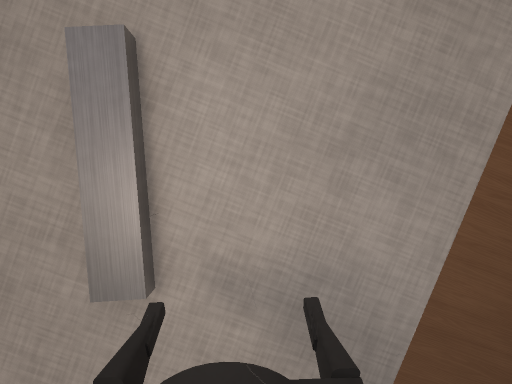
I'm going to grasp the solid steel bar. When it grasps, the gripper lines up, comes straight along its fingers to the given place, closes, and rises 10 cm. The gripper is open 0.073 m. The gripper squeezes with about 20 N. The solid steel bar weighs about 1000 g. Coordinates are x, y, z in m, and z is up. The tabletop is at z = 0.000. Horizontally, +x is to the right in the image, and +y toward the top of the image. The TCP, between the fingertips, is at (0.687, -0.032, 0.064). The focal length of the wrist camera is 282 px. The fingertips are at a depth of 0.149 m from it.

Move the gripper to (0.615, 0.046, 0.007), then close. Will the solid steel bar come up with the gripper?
Yes

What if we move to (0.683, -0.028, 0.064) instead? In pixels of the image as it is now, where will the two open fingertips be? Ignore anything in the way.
(156, 301) and (295, 296)

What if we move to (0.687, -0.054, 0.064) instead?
(165, 347) and (302, 342)

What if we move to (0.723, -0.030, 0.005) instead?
(237, 267) and (335, 264)

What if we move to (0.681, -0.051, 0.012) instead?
(178, 299) and (280, 296)

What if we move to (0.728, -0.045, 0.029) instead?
(243, 301) and (354, 298)

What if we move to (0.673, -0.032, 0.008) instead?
(168, 271) and (269, 268)

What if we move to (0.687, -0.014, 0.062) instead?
(165, 272) and (302, 267)
